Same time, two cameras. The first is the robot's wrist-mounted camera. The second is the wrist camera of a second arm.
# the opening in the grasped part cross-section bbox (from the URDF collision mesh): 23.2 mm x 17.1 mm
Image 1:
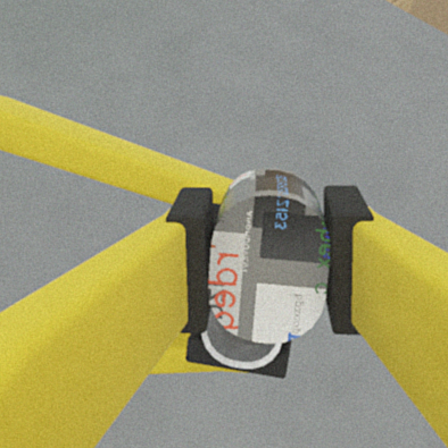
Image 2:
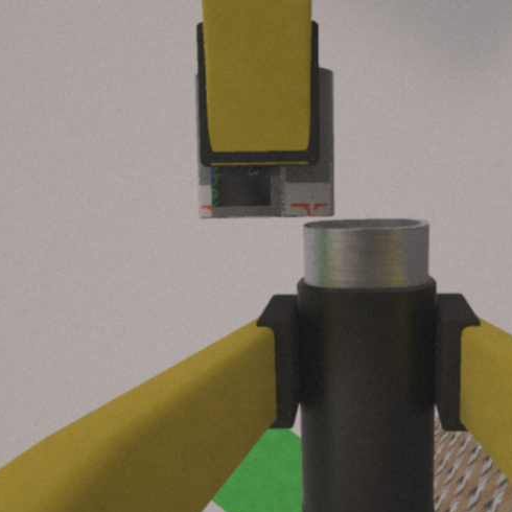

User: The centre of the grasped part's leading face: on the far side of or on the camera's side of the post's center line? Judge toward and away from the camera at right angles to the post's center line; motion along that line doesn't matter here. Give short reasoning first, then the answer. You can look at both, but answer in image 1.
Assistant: Image 1: leading end at (268, 232), post at (243, 316)
Image 2: leading end at (266, 217), post at (365, 223)
Let g be the gap along the axis, d the offset away from image 1's camera, and s the offset to the right in image 1
s ≈ -1.8 mm
In image 1 it looks -17.0 mm out along the axis: 0.35 g + 0.94 d + 0.01 s = -17.0
In image 2 it looks 1.5 mm out along the axis: 0.99 g - 0.03 d + 0.11 s = 1.5
Solving: g = 1.2 mm, d = -18.5 mm
Final answer: camera's side
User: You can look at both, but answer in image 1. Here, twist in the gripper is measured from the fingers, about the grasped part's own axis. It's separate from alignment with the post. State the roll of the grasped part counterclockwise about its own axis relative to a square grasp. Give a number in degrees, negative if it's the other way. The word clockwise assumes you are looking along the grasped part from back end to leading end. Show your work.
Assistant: Across its leading end, its midline runs from (218, 227) to (318, 236)
Square in the fingers, that would run from (218, 232) to (318, 231)
So it's rolled about 5° clockwise
Final answer: -5
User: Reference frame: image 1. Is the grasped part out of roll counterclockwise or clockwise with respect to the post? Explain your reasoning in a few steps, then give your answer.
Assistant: Across its leading end, its midline runs from (218, 227) to (318, 236)
Matched to the post, that would run from (218, 226) to (318, 238)
So it's rolled about 2° counterclockwise
Final answer: counterclockwise
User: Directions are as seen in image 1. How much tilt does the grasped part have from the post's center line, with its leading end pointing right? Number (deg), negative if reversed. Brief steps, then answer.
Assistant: Leading end at (268, 232)
20 mm back along its center line: (268, 260)
If it were straight, that would be at (256, 258)
The difference has a component of 11.8 px right
At about 5.86 px/mm, that's 11.8 / 5.86 = 2.0 mm
Its back end leans asin(2.0 / 20) = 6° that way, so its leading end points left
Final answer: -6
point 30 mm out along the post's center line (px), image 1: (220, 374)
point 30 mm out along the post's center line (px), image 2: (364, 50)
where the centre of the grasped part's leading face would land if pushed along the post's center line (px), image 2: (267, 223)
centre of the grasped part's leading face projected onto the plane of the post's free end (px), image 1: (268, 230)
